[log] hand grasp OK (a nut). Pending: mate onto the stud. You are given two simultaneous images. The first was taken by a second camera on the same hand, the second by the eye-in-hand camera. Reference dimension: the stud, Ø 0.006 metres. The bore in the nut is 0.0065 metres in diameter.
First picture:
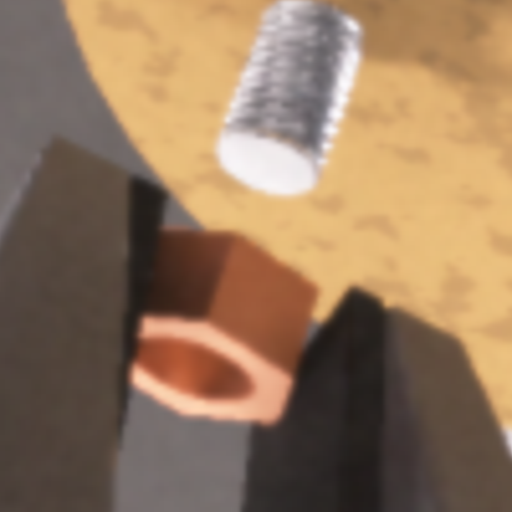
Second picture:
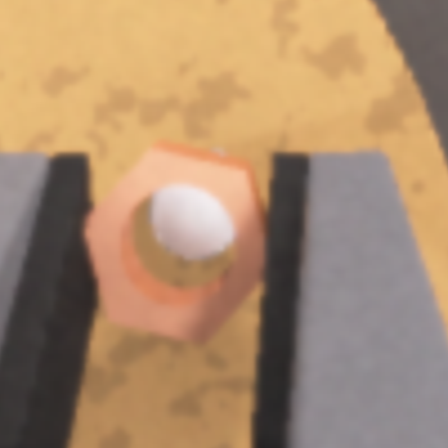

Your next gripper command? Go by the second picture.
It's lined up and straight, so push it straight on.
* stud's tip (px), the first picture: (266, 165)
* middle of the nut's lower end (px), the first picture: (225, 277)
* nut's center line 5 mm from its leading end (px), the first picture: (193, 367)
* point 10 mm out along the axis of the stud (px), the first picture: (207, 336)
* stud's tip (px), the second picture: (195, 212)
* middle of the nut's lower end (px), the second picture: (186, 231)
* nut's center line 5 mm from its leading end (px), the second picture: (178, 245)
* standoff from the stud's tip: 7 mm
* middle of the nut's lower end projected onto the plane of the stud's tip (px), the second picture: (197, 213)
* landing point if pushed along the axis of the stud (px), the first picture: (265, 164)

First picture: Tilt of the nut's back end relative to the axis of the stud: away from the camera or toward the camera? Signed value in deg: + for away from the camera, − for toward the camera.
0.0
